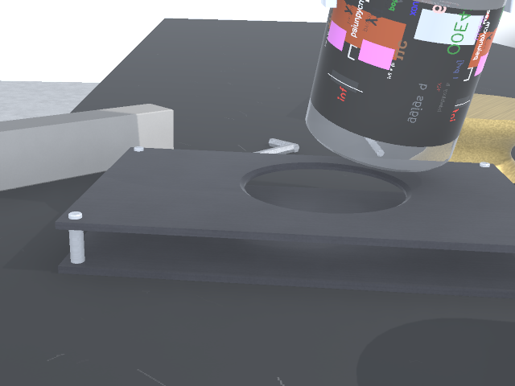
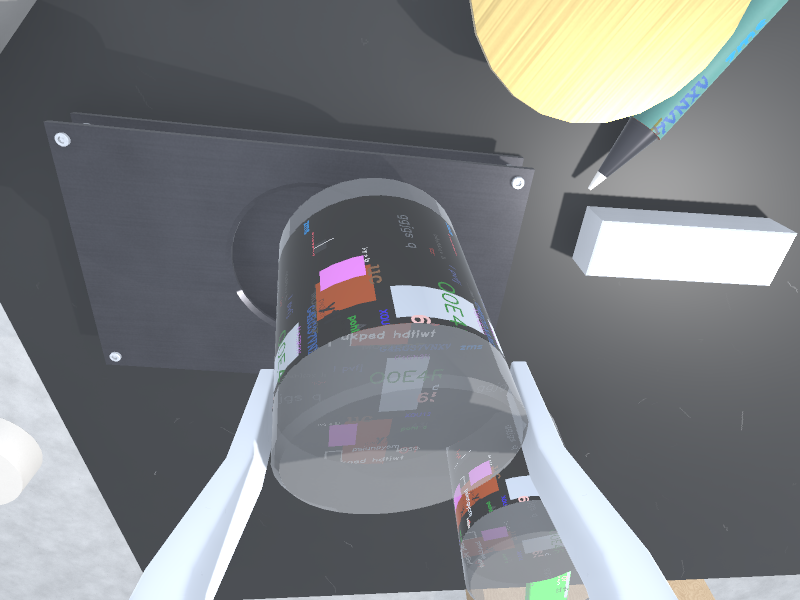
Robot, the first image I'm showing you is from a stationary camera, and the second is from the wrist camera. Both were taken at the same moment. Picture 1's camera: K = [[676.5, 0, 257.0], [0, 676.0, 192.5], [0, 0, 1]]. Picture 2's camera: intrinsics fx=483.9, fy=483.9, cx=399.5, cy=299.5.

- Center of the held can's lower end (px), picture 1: (377, 136)
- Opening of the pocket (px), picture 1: (324, 184)
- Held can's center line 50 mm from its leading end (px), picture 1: (408, 27)
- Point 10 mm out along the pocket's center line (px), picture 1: (326, 162)
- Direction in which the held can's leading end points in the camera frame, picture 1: [-0.16, 0.85, 0.51]
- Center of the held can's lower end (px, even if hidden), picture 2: (368, 253)
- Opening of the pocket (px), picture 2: (313, 267)
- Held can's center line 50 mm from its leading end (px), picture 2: (386, 355)
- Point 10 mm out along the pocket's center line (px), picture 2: (310, 278)
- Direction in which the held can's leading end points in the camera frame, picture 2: [-0.15, -0.69, 0.71]
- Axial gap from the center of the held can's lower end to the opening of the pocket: 18.1 mm
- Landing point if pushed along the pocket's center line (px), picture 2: (369, 234)
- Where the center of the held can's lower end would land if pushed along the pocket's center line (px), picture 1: (373, 176)
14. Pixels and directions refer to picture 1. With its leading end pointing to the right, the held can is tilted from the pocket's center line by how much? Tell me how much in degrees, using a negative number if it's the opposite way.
-10
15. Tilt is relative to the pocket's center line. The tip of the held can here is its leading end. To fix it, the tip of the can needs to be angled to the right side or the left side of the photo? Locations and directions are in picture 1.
It needs to be angled to the right side.
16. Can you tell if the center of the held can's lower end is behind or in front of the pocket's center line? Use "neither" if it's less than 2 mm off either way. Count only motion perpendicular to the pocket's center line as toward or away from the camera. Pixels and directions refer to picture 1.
Behind
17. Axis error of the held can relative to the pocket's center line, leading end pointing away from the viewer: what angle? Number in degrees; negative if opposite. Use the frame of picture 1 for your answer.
12
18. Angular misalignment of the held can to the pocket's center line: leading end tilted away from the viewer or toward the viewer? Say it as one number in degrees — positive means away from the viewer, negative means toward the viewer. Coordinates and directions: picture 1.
12
